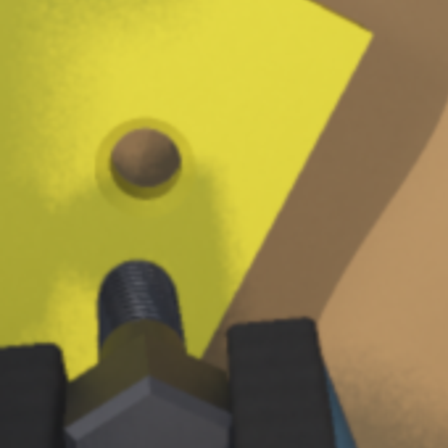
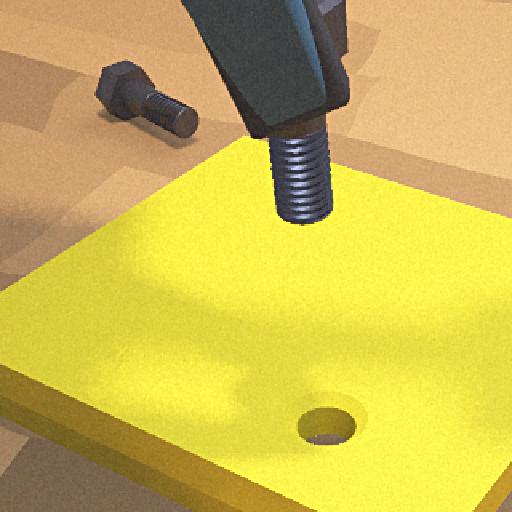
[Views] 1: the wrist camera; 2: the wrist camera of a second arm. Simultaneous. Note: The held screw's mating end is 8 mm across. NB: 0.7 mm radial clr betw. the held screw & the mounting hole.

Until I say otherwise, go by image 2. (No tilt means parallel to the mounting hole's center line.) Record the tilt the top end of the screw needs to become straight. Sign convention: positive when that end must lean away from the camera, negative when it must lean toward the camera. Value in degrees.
4°
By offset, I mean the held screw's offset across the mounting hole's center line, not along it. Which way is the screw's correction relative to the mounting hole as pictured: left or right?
Right
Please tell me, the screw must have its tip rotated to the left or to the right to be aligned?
To the left.
